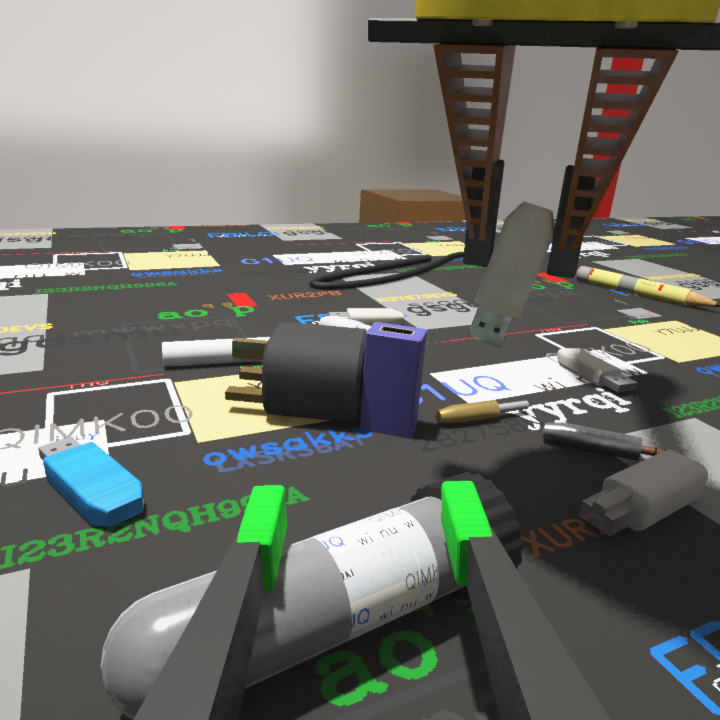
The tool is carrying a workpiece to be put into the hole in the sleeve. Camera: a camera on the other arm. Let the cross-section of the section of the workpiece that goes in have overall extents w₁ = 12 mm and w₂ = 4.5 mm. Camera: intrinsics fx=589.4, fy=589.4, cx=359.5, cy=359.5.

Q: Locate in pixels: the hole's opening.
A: (397, 330)
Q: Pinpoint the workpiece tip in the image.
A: (484, 340)
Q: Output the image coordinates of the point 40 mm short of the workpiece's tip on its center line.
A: (528, 228)
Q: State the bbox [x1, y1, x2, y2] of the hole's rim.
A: [380, 326, 413, 334]
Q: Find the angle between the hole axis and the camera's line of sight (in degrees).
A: 71°
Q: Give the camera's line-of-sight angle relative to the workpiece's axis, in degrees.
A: 70°
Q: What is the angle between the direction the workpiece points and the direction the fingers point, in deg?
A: 15°
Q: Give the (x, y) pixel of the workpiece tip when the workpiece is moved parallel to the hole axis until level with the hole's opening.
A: (480, 367)
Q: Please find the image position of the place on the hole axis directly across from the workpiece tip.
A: (399, 305)
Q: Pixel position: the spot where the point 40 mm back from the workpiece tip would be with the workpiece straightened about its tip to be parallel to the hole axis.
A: (501, 222)
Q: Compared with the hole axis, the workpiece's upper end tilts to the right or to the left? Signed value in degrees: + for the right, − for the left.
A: 12
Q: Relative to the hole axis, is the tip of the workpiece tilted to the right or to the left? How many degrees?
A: Left, 12°
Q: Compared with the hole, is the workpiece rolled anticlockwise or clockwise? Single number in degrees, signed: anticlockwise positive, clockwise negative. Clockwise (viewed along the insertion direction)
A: -4
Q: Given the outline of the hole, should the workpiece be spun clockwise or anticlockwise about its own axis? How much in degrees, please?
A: Anticlockwise, 4°
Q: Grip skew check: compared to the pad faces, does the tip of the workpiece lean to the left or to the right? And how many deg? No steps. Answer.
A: Left, 12°
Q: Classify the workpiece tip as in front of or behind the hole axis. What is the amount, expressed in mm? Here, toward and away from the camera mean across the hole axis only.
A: In front, 29 mm
